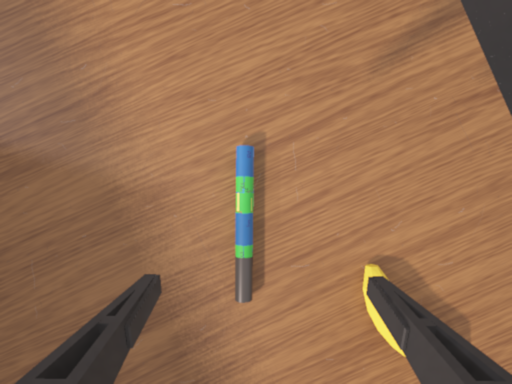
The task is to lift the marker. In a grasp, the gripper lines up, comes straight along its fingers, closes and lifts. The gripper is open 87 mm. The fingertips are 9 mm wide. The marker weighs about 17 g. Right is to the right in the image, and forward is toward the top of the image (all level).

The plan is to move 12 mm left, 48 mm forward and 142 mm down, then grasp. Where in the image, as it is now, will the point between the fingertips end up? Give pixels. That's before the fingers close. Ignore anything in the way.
(246, 181)

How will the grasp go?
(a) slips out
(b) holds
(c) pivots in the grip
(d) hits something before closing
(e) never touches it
b
